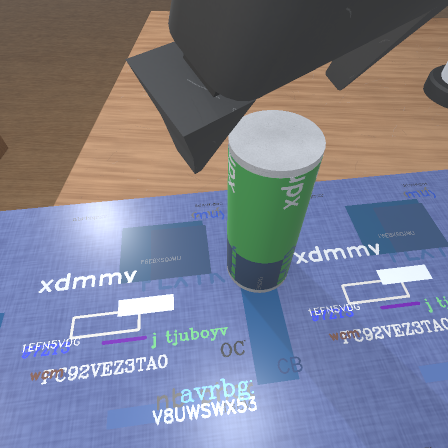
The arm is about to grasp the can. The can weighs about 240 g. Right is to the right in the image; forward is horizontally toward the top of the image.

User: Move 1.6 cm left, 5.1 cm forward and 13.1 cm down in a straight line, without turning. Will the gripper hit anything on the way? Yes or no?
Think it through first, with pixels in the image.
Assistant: Path of the gripper's tip: (270, 116) to (233, 205)
Height above the table: 14.3 cm to 1.3 cm
After 6.7 cm, the body of the gripper hits the can at (309, 120).
Answer: Yes
